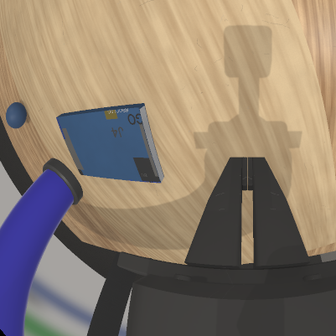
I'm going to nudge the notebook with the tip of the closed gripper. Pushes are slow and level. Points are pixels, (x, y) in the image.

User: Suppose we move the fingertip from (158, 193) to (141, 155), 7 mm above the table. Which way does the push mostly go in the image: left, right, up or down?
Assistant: up

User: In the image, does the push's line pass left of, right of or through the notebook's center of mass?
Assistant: Right of it

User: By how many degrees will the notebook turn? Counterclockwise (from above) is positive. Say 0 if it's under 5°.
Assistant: 19
